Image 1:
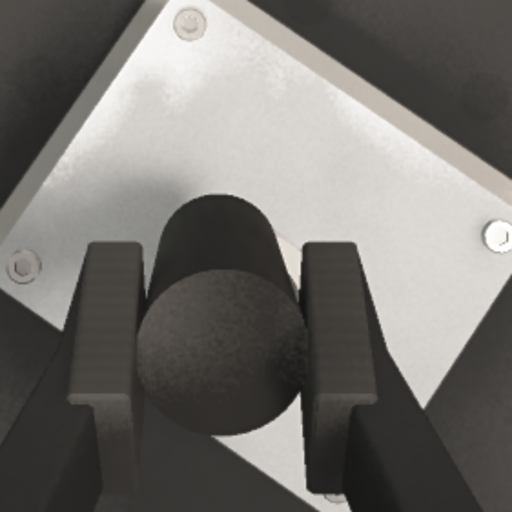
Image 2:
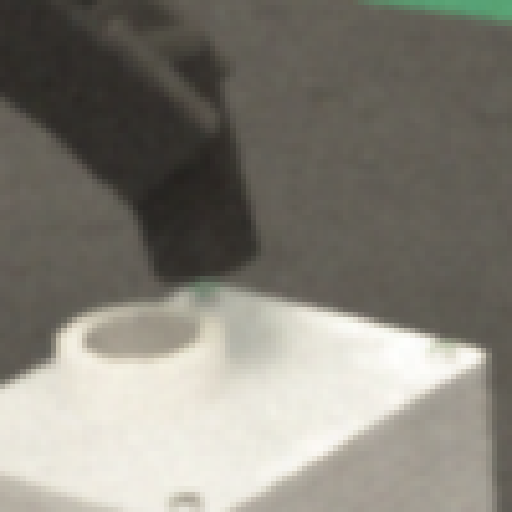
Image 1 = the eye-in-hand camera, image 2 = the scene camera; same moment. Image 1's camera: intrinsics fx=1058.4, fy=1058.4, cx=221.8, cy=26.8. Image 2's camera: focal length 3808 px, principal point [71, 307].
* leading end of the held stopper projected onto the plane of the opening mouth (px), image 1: [217, 242]
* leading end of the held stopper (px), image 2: [207, 259]
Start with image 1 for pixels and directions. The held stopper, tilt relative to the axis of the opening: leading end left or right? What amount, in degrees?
left, 1°
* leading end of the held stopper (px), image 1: [218, 251]
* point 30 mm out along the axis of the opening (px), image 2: [125, 167]
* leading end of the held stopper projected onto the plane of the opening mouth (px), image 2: [213, 324]
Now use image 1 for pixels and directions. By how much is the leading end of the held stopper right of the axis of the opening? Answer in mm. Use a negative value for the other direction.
-4.1
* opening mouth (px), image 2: [140, 337]
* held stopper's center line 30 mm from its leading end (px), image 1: [221, 329]
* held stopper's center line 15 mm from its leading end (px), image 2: [183, 177]
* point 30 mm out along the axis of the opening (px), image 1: [249, 356]
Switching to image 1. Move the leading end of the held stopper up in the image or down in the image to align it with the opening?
down
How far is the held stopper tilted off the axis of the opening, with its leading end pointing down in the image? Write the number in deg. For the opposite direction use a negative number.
-11
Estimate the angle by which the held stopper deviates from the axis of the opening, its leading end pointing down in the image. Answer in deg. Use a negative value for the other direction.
-11
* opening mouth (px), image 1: [242, 313]
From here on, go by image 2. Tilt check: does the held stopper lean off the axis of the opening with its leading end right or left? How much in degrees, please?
right, 11°
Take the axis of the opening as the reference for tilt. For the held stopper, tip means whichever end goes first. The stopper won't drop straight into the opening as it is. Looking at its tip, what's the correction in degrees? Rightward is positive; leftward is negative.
-11°
